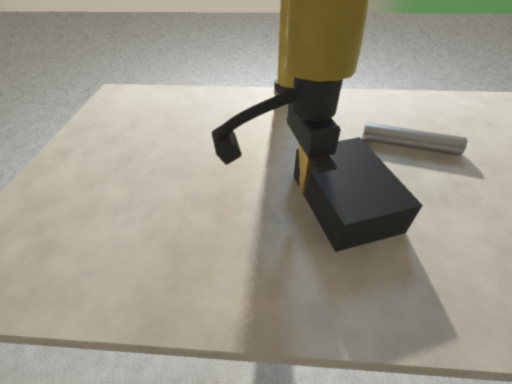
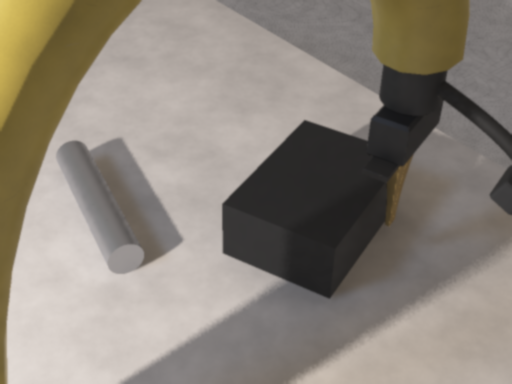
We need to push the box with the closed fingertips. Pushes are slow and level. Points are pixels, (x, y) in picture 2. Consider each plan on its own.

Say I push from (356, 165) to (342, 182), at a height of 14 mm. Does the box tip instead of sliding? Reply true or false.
false

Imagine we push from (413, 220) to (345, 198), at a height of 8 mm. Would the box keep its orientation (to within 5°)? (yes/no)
no

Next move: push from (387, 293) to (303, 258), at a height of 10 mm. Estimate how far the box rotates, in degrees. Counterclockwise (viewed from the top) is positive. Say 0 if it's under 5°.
-20
